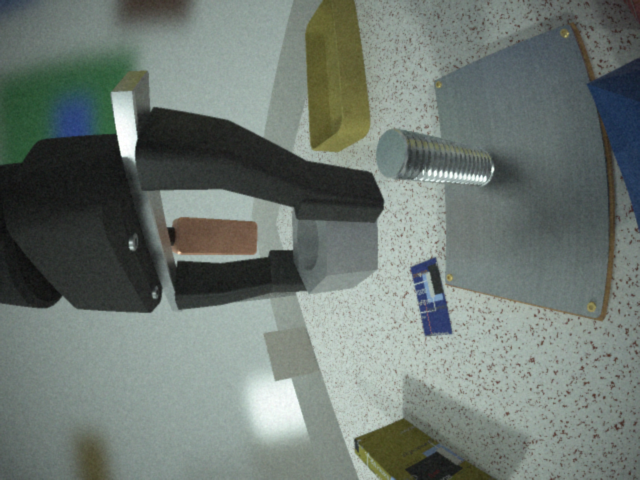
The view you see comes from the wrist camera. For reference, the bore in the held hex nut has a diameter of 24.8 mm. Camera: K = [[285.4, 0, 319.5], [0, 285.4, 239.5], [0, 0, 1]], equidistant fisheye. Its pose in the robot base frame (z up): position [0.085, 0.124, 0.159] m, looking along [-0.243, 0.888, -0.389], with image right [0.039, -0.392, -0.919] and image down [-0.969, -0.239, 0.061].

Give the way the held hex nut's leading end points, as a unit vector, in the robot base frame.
[0.00, -0.02, -1.00]
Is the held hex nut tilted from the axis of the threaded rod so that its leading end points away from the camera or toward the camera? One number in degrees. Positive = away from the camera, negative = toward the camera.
-1
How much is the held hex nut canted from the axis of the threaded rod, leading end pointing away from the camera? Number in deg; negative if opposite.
-1
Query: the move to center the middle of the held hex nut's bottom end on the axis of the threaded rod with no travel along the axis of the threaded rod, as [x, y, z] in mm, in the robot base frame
[36.3, 4.5, 0.0]
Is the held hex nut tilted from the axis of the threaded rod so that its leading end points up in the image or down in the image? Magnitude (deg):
0°
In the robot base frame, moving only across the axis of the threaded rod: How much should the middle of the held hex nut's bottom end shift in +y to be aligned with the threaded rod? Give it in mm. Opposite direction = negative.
+4.5
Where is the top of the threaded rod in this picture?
(389, 153)
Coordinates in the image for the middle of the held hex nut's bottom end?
(352, 236)
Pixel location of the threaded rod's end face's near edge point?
(404, 150)
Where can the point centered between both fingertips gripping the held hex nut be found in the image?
(346, 239)
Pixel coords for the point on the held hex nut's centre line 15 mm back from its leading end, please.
(319, 238)
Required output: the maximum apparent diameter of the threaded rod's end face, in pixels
47
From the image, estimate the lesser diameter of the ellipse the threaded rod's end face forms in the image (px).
29
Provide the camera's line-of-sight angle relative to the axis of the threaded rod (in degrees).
53
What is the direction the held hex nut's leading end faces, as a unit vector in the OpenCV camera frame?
[0.93, -0.05, 0.37]
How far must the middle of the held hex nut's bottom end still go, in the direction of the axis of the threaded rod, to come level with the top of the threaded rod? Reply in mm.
19.4 mm
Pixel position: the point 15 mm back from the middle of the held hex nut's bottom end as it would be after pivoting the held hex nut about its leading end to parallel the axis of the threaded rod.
(319, 238)
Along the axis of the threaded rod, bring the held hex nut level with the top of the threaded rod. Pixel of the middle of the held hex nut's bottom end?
(389, 234)
